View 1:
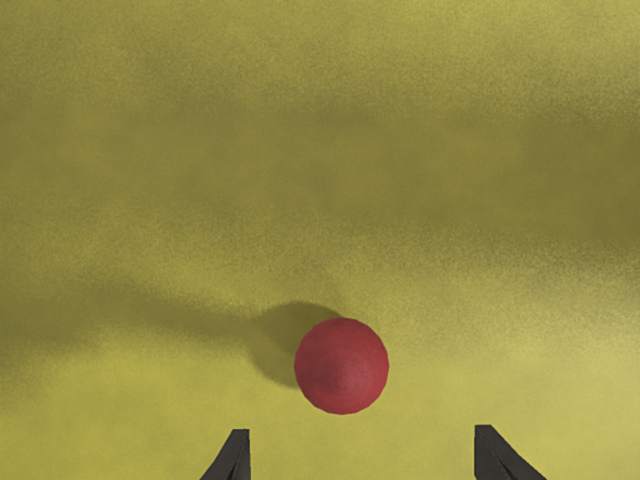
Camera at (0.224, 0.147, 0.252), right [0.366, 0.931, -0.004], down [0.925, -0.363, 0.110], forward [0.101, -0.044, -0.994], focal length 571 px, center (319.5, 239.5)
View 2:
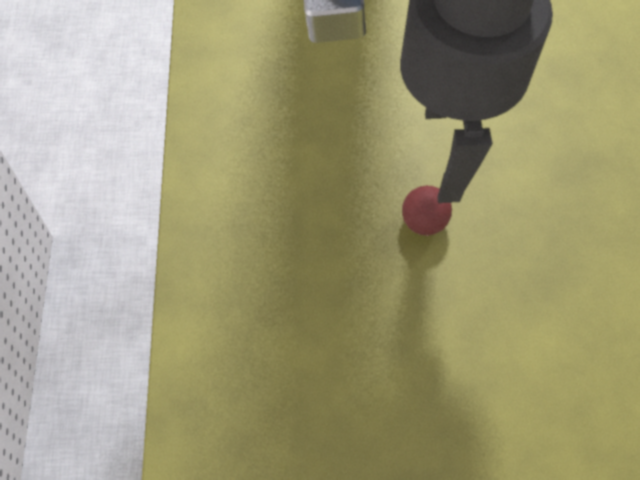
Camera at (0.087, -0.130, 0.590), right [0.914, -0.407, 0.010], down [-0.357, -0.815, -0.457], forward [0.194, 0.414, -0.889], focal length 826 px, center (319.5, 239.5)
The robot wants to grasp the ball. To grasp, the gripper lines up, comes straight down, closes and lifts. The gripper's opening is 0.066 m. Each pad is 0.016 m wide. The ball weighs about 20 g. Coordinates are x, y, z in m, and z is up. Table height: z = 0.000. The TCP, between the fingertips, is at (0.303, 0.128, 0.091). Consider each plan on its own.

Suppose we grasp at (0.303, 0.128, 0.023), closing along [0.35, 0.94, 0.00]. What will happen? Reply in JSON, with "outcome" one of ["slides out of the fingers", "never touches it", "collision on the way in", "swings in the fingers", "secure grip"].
{"outcome": "secure grip"}

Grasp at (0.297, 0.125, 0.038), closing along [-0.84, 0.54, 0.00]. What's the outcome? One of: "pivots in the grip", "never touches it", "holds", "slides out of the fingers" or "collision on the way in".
slides out of the fingers

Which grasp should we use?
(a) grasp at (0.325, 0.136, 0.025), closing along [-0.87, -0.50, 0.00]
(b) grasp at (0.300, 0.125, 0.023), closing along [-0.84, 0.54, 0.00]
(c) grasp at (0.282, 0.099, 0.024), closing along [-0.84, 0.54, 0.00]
(b)
